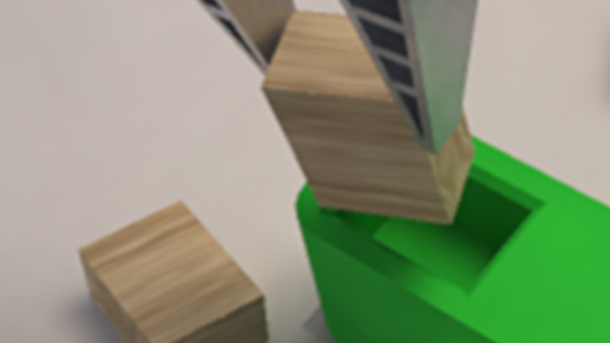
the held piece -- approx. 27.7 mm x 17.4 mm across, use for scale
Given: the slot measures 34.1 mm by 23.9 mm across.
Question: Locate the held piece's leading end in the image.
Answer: (396, 178)
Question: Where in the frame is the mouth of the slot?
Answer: (431, 207)
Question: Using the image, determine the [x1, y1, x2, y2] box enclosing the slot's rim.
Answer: [331, 134, 533, 286]
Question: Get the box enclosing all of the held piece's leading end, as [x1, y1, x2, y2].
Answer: [319, 135, 475, 224]
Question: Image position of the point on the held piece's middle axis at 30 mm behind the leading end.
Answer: (360, 81)
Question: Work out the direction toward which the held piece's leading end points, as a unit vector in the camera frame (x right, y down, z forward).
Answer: [0.21, 0.47, 0.86]
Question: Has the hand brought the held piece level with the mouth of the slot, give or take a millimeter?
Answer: No
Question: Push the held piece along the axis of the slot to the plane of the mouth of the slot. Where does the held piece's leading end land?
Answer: (402, 214)
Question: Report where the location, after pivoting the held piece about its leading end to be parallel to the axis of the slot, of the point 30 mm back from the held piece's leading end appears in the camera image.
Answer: (381, 73)
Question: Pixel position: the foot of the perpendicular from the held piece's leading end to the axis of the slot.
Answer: (427, 171)
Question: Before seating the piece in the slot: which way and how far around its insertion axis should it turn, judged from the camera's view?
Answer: clockwise 20°
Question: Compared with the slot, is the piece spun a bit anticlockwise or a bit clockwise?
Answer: anticlockwise
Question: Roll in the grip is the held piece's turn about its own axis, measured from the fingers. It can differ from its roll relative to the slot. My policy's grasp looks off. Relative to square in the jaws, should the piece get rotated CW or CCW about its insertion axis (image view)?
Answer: CW
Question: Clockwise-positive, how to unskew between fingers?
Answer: +17°
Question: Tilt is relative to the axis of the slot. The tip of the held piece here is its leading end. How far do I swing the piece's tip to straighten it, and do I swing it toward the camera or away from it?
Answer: 2°, toward the camera
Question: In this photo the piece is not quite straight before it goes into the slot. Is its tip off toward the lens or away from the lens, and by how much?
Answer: Away from the lens, 2°
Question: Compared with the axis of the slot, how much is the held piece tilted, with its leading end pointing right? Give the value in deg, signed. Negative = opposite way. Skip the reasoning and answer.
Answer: 7
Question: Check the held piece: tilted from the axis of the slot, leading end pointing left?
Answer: No
